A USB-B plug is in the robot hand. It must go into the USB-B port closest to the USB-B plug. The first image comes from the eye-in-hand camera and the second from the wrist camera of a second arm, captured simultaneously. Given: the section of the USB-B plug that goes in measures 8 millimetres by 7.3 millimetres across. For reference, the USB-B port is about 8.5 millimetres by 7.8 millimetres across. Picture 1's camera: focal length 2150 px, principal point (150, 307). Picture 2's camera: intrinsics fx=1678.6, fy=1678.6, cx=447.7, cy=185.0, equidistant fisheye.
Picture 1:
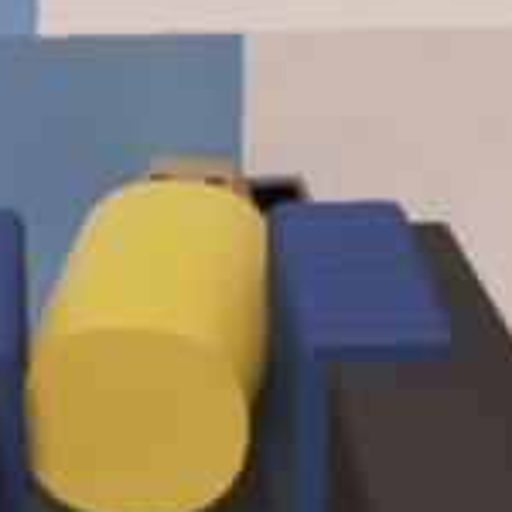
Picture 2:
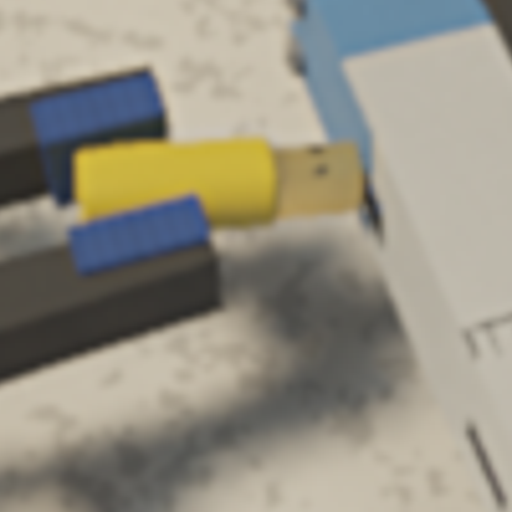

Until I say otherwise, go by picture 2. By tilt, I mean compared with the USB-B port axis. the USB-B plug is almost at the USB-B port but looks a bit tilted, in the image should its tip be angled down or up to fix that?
its tip should be angled up.
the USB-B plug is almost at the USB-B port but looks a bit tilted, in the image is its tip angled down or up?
its tip is angled down.
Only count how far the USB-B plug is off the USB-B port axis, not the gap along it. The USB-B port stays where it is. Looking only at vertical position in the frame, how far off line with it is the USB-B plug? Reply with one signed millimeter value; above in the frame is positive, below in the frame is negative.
+4.6 mm
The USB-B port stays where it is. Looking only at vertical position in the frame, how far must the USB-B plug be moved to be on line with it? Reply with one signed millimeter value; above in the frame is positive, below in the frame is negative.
-4.6 mm
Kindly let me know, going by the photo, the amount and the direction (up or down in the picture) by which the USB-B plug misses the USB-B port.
Up, 4.6 mm
